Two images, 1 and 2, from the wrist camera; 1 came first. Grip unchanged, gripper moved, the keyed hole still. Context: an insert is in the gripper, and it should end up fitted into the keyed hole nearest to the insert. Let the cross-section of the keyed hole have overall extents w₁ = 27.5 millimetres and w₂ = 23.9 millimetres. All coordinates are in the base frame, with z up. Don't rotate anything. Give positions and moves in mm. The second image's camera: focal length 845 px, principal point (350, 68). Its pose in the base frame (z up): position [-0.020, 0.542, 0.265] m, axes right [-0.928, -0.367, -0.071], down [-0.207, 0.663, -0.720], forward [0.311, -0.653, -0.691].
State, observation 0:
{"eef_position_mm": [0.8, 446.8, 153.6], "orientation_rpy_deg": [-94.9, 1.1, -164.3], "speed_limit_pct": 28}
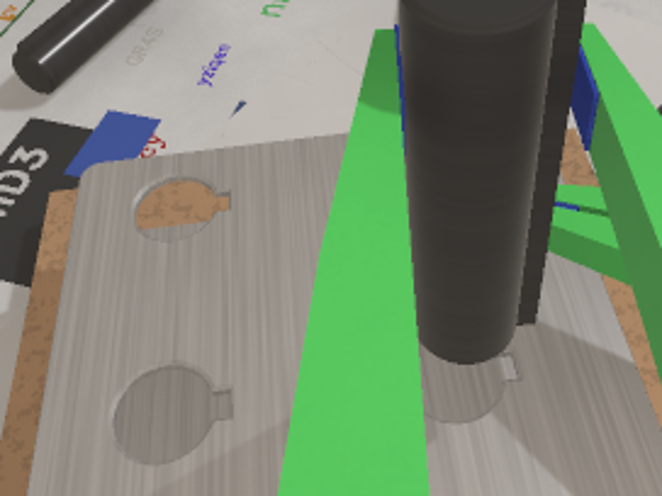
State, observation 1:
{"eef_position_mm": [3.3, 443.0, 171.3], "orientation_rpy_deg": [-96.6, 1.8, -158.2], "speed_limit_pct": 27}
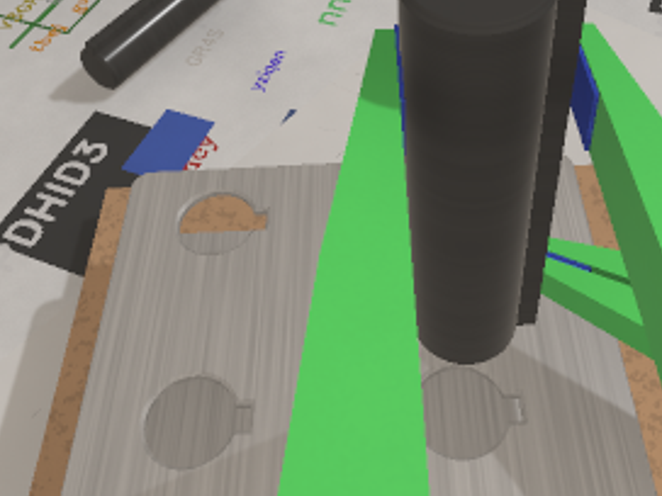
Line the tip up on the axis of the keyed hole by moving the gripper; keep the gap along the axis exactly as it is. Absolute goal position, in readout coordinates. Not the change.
[3.2, 443.3, 171.3]
